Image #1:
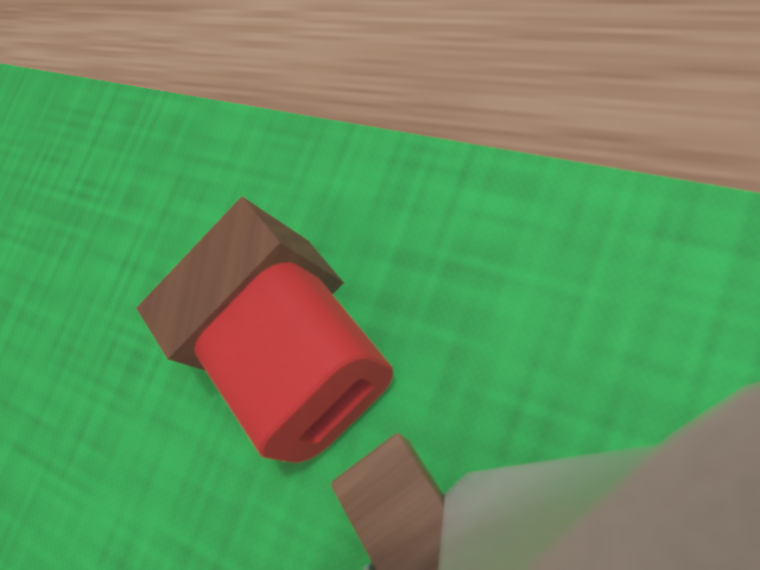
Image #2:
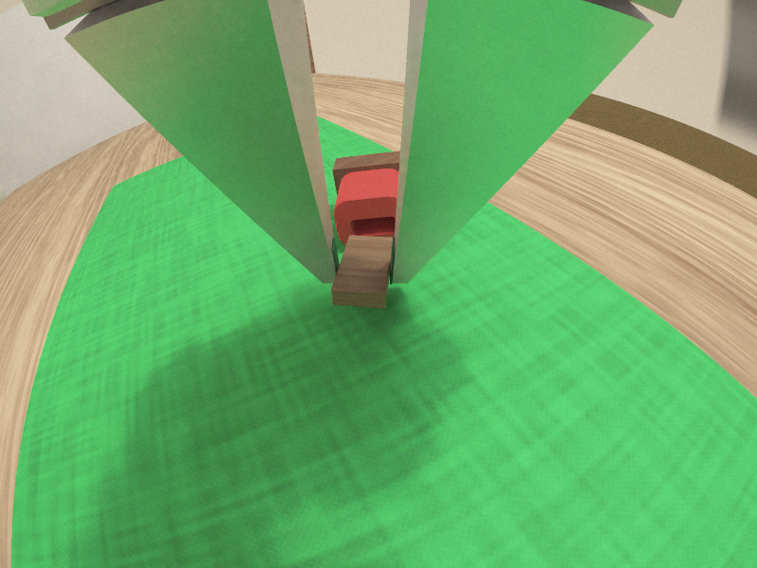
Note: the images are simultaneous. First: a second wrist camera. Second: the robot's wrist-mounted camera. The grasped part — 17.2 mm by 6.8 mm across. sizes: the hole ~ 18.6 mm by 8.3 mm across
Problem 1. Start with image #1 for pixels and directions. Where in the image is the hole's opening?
(337, 412)
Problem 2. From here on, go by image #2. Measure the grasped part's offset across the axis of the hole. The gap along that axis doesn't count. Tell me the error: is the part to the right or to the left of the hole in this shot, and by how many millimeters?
To the left, 0.7 millimeters
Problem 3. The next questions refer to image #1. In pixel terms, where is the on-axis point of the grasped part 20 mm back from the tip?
(420, 547)
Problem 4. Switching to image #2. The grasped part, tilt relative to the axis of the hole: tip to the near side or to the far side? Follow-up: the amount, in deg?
far side, 4°
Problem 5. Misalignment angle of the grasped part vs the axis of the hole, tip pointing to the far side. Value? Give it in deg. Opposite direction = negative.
4
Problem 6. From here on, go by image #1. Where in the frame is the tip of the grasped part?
(369, 460)
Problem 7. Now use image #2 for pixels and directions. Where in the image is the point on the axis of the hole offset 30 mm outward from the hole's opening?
(371, 270)
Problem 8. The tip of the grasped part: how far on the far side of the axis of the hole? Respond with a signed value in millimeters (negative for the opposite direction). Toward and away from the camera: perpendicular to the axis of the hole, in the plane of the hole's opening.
0.0
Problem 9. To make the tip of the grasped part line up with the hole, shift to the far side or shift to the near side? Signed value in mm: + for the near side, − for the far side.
0.0
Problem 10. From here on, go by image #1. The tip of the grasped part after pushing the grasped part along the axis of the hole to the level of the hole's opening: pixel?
(335, 414)
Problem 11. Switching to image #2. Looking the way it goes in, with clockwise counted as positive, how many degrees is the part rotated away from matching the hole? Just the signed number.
+7
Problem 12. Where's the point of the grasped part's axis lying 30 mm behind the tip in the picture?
(360, 288)
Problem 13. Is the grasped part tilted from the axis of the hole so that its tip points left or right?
right
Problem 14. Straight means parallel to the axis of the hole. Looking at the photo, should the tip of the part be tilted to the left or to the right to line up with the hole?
To the left.
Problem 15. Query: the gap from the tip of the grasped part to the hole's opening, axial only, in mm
12.6 mm
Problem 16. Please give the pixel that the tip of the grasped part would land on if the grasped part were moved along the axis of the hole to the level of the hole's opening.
(371, 226)
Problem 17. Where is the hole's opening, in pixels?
(373, 226)
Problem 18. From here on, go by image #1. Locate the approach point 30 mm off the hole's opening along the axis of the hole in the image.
(423, 528)
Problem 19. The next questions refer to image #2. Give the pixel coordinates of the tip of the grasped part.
(371, 243)
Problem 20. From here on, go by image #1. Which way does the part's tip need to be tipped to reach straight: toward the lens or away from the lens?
Toward the lens, by 3°.
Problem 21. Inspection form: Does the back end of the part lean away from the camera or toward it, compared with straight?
The back end leans 3° toward the camera.
